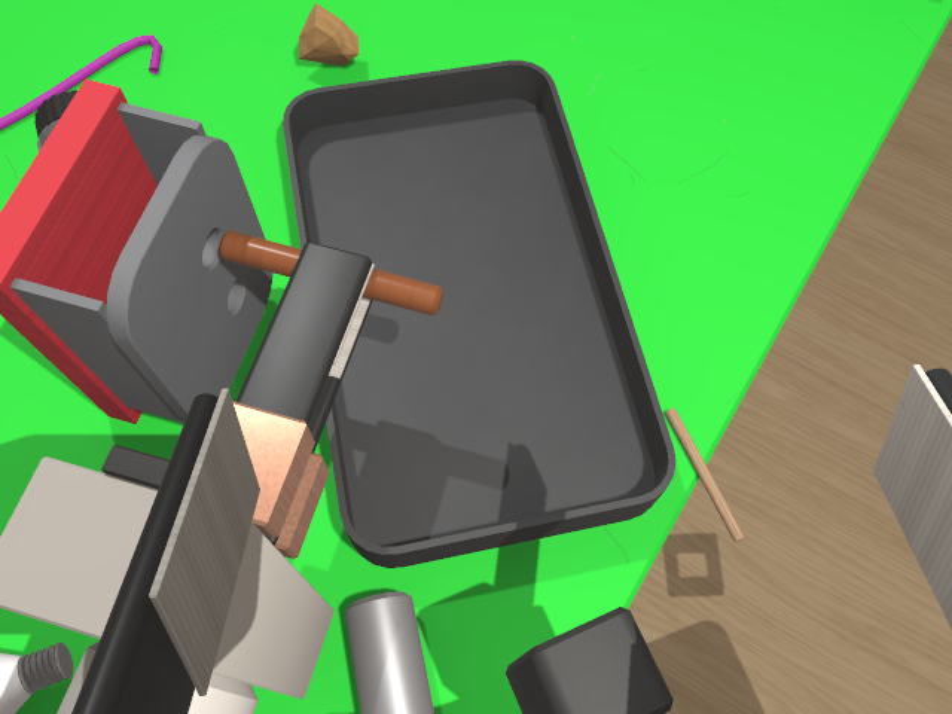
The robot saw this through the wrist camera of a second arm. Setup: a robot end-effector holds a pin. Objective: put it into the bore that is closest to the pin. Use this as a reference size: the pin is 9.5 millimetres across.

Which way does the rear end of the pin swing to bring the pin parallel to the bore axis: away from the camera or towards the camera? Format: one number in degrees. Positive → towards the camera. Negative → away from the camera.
1
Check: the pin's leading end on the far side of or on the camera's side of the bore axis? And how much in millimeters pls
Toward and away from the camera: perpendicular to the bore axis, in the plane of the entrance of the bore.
far side, 1.6 mm
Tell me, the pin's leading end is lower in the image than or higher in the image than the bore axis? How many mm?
higher, 2.4 mm
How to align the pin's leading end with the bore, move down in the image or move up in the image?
down
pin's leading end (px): [224, 244]
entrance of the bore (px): [213, 249]
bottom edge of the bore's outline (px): [208, 268]
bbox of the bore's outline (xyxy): [203, 229, 222, 268]
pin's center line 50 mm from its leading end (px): [373, 284]
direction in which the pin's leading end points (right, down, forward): [-0.96, -0.26, 0.08]
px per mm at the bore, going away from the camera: 1.4
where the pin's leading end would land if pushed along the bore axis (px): [217, 242]
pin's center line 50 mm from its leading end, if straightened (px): [373, 283]
